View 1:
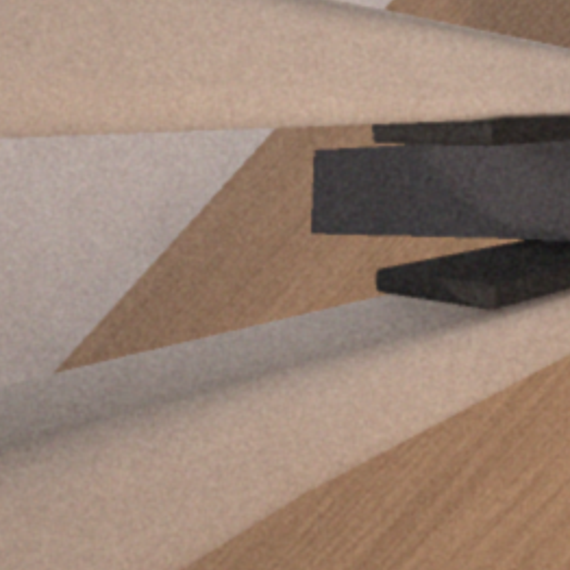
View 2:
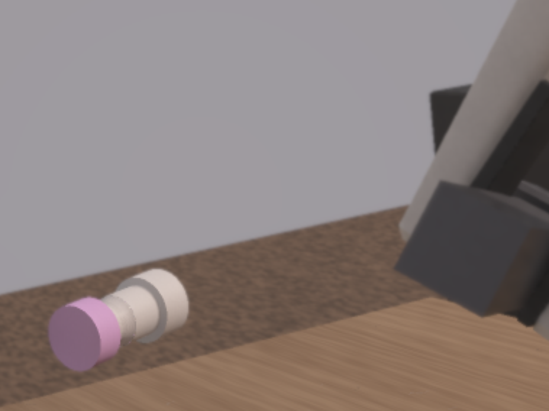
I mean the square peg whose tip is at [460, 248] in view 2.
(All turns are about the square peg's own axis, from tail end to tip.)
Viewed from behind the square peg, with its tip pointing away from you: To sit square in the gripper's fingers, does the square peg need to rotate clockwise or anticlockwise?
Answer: anticlockwise
